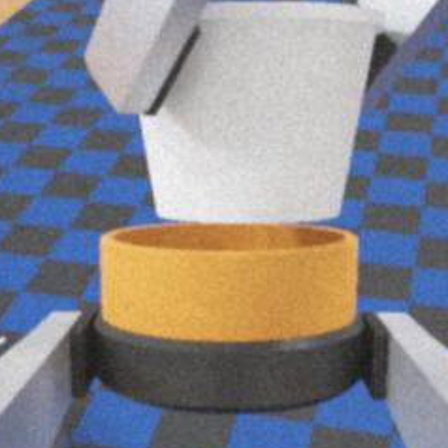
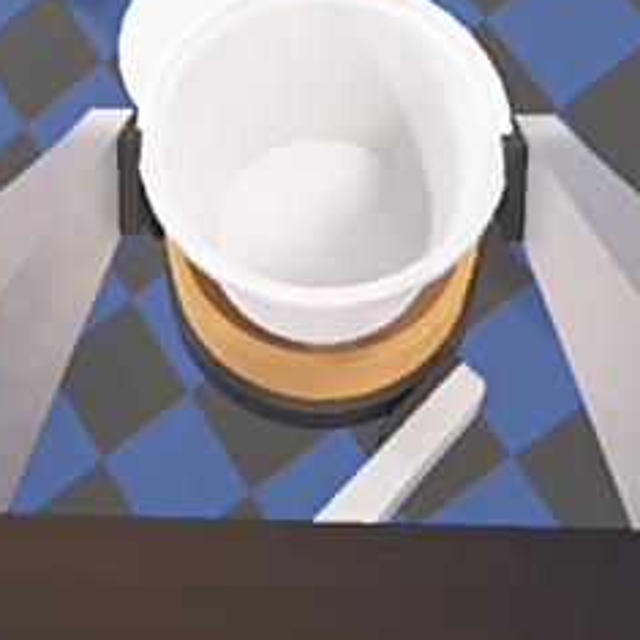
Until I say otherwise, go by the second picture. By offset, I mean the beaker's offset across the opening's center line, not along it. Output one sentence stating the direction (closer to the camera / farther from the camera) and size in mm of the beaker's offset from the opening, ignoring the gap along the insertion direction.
The beaker is 5 mm closer to the camera.
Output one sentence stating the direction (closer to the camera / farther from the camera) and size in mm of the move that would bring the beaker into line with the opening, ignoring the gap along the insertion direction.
Move it 5 mm farther from the camera.
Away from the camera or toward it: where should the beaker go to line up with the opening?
Away from it
